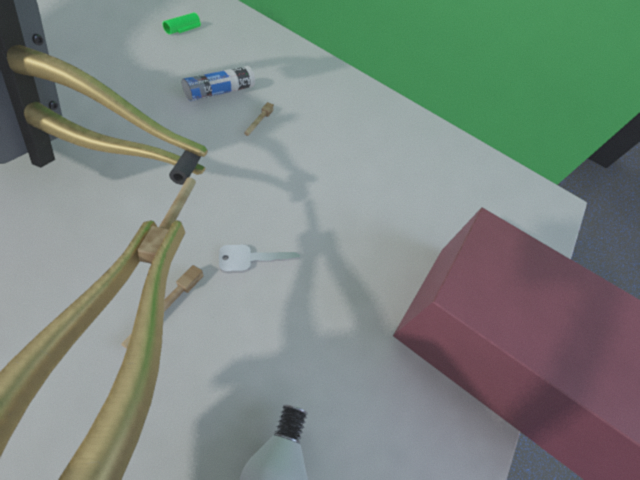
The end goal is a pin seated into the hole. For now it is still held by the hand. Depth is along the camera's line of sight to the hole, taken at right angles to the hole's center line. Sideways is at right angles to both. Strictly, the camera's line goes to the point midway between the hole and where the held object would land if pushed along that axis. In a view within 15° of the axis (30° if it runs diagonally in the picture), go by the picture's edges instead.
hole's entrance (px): (178,177)
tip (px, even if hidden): (191,180)
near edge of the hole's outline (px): (180,174)
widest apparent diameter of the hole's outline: 11 px
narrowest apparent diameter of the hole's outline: 7 px
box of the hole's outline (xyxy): [173, 173, 183, 181]
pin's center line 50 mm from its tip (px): (148,257)
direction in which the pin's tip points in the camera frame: [0.01, -0.70, 0.71]

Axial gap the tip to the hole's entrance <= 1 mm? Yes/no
yes
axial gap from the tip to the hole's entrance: 0.2 mm
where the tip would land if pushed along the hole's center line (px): (191,180)
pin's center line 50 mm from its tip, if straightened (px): (148,257)

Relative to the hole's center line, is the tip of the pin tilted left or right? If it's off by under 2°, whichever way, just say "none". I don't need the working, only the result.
none
